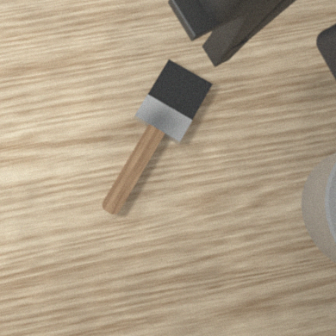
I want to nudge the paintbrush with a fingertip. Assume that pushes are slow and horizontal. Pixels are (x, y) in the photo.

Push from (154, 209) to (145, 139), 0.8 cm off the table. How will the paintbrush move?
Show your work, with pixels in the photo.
In the photo, it goes mostly up.
The center of mass is at (158, 125).
The push's line passes left of the center of mass.
Pushing up, left of the center of mass, turns it clockwise.
Answer: It slides, and turns clockwise by about 20° (seen from above).
